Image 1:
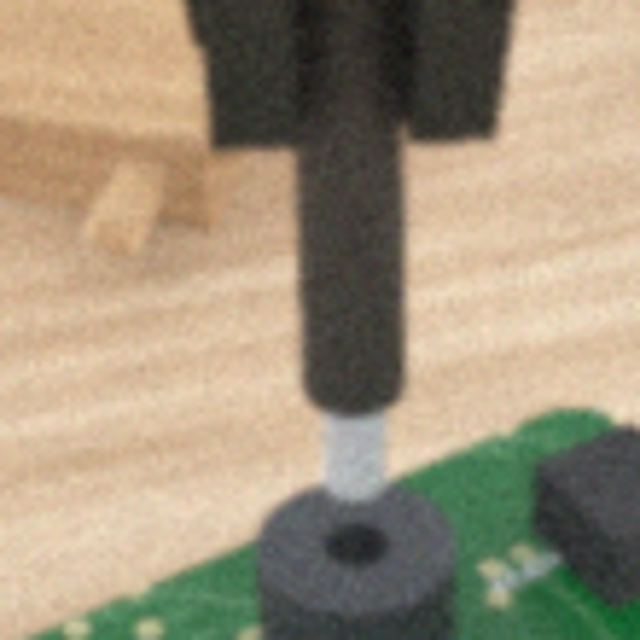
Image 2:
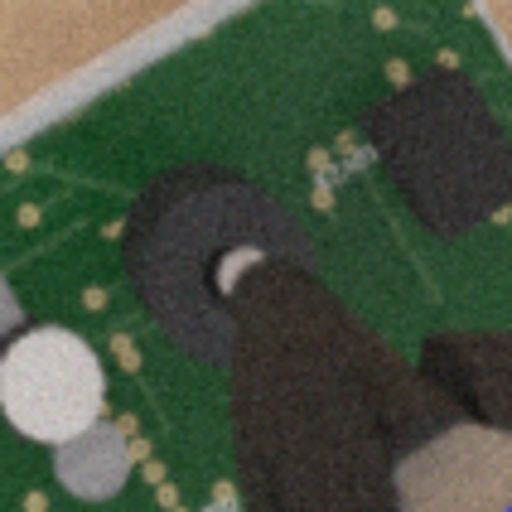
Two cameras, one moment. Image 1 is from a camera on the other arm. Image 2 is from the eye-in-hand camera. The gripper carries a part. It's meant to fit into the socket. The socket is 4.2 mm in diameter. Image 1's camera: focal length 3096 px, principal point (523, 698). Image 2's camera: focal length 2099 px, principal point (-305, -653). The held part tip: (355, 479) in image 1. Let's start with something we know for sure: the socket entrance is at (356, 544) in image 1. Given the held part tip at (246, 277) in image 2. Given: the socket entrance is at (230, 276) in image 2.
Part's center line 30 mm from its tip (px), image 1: (347, 66)
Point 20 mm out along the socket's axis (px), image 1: (351, 288)
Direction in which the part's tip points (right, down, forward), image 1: [-0.02, 0.71, 0.70]
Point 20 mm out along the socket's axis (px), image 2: (309, 356)
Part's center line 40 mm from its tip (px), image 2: (443, 473)
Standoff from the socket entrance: 4.5 mm
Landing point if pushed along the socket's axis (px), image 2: (231, 261)
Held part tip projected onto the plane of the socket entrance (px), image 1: (356, 534)

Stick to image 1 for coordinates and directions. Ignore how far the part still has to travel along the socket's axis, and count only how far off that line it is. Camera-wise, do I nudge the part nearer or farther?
nearer

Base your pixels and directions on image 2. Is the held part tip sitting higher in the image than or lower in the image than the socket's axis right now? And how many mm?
Higher, 1.0 mm
